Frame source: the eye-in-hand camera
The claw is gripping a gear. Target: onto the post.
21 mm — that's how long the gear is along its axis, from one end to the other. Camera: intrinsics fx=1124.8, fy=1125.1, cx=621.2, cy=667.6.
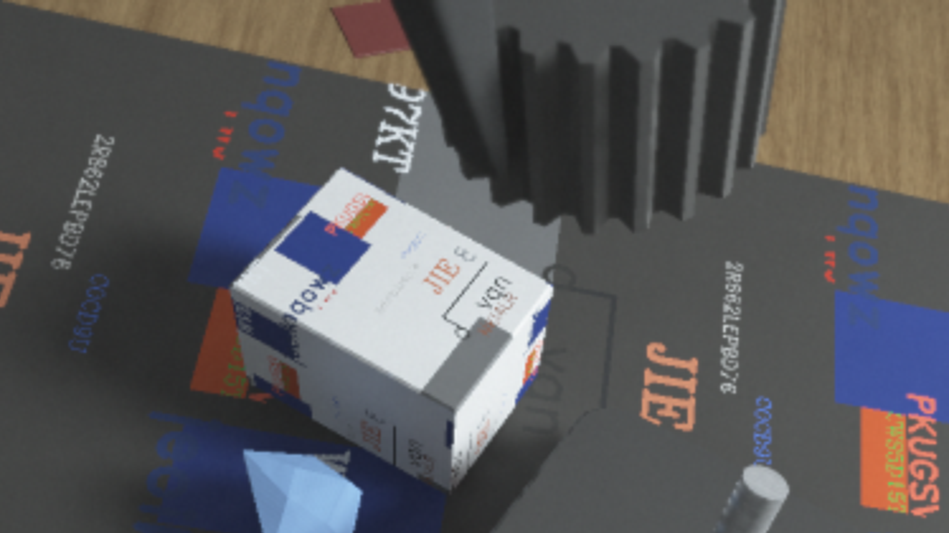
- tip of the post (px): [765, 482]
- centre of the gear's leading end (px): [604, 109]
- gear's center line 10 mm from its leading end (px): [604, 31]
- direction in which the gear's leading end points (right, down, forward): [-0.02, 0.39, 0.92]
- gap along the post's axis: 44.3 mm
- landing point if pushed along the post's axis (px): [511, 408]
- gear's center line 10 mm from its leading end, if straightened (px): [631, 21]
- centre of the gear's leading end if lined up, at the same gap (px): [910, 218]
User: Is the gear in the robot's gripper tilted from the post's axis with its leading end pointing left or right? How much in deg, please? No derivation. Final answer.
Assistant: right, 11°
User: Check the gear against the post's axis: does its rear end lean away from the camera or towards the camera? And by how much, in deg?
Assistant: towards, 22°
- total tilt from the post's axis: 25°
